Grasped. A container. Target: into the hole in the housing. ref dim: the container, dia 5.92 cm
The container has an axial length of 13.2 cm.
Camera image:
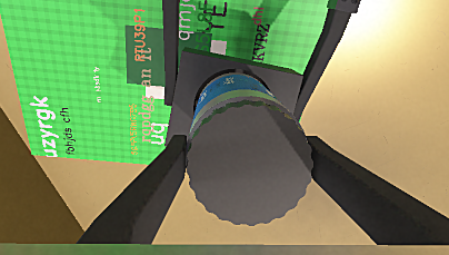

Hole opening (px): x=233, y=109
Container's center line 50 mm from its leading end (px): x=238, y=124
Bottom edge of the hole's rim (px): x=233, y=147
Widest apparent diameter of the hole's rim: 81 px
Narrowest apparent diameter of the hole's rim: 78 px
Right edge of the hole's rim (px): x=273, y=108
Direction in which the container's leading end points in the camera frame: [0.01, -0.18, 0.98]
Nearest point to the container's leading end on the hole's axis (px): x=234, y=110
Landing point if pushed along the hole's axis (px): x=234, y=108

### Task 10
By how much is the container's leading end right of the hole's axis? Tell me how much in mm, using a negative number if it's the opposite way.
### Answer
0

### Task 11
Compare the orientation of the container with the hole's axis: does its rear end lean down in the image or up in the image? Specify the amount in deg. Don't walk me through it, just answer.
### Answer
Up, 2°

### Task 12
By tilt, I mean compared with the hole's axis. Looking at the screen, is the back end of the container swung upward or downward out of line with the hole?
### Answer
upward

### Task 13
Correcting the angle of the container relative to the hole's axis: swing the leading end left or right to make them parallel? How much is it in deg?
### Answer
Left, 1°

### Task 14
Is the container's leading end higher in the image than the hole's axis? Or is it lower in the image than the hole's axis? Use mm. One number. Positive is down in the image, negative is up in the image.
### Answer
0
